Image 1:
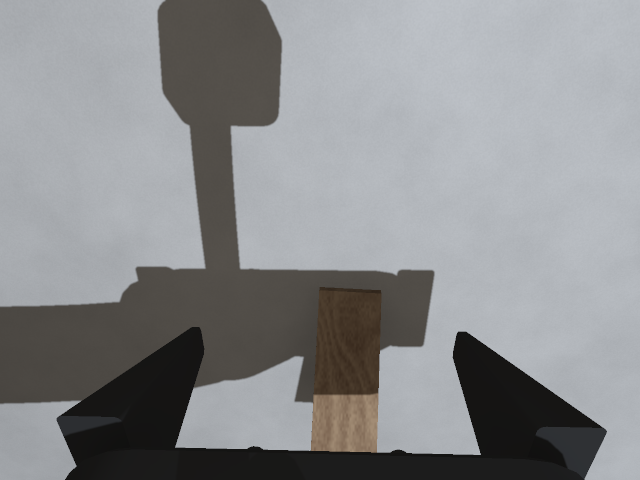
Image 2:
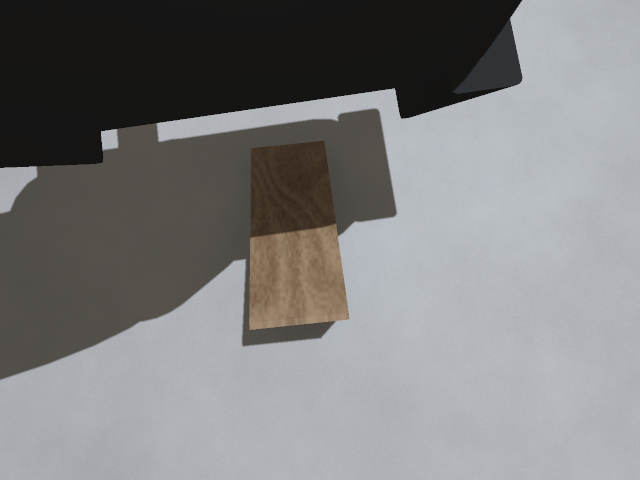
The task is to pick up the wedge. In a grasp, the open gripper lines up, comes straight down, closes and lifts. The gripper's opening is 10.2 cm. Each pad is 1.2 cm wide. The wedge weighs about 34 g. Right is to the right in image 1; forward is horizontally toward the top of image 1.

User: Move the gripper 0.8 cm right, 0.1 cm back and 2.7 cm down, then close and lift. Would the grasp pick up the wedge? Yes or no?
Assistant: No

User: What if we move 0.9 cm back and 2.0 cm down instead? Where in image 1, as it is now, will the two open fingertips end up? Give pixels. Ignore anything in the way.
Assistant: [218, 325] and [438, 329]

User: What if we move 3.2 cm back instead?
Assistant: [212, 395] and [443, 400]

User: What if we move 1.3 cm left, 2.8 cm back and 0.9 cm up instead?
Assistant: [175, 405] and [420, 411]

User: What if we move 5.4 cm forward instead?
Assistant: [181, 214] and [479, 217]

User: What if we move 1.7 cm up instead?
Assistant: [188, 370] and [469, 375]

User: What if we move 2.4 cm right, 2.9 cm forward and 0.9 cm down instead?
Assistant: [259, 266] and [521, 270]
